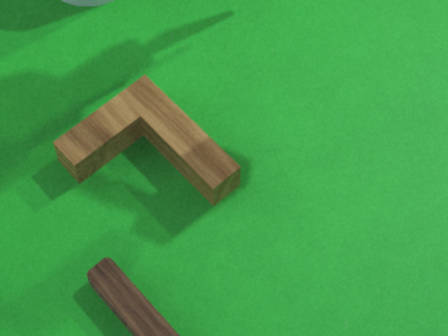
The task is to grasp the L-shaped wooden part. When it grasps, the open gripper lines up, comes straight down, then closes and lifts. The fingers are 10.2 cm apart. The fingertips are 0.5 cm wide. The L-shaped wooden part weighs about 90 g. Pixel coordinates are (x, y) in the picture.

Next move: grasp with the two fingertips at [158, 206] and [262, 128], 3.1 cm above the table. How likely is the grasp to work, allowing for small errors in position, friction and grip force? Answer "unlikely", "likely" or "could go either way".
could go either way
